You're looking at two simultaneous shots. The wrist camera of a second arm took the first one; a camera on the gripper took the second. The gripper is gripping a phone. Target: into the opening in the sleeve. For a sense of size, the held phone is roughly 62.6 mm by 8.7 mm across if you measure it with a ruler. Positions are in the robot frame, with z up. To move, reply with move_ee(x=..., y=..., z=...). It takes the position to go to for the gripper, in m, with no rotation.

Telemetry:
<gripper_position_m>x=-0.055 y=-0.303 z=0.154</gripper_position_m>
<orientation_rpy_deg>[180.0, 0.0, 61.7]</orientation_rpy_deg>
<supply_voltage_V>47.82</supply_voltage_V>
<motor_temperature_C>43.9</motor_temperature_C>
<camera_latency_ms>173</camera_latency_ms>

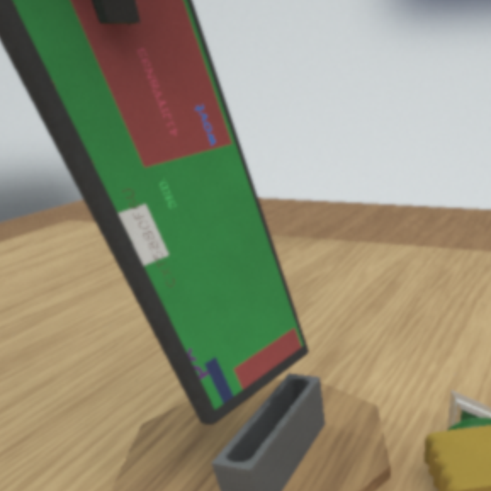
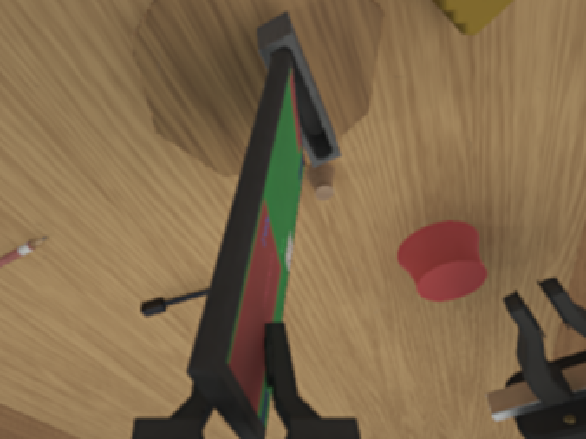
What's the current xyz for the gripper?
x=-0.055 y=-0.303 z=0.154
